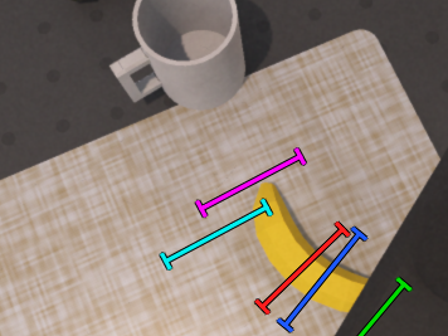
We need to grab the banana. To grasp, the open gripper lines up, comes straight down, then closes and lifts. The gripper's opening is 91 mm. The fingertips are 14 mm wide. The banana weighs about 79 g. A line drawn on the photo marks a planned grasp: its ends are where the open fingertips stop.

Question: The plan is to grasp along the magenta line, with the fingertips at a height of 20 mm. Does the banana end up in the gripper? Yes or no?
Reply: No
